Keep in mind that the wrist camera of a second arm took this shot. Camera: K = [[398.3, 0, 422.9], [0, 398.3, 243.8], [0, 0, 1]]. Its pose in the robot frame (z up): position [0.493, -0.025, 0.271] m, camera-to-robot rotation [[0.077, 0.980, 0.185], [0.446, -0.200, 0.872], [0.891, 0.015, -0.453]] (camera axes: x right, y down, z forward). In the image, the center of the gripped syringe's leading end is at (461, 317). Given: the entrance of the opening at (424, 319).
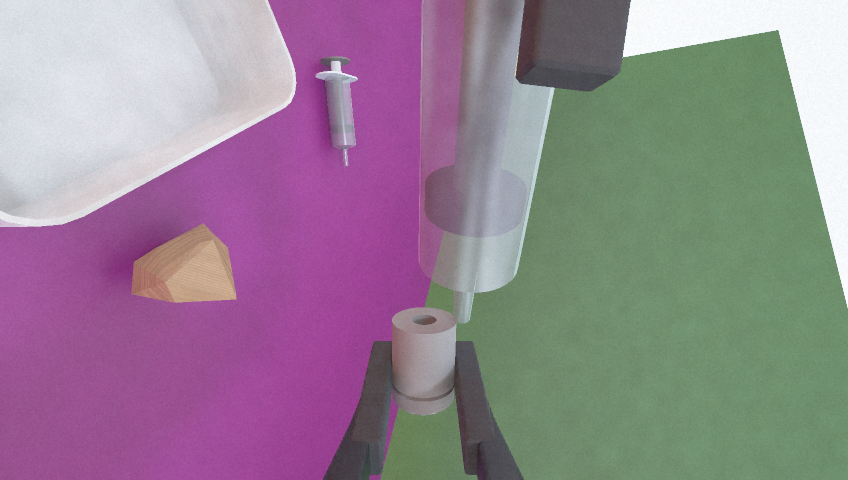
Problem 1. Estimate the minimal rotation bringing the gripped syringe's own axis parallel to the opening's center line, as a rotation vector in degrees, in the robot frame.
[-2, -10, -20]
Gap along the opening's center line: 1.0 mm
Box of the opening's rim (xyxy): [412, 314, 436, 324]
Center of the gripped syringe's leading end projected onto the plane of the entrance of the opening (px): (461, 320)

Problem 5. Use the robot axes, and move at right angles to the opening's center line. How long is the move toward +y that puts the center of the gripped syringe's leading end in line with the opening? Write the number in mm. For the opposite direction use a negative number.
-4.0

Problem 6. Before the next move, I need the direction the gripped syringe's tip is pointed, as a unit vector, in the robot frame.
[0.90, 0.34, -0.27]

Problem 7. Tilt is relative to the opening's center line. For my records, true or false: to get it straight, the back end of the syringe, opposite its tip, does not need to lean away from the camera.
False

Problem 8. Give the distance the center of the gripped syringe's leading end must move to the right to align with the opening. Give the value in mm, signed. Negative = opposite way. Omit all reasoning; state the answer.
-10.1

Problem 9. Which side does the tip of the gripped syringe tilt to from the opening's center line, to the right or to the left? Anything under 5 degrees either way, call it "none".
none
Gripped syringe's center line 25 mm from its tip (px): (469, 242)
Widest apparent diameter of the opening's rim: 24 px
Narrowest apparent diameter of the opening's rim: 10 px
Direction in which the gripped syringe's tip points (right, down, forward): [-0.02, 0.81, 0.59]
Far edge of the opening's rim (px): (424, 314)
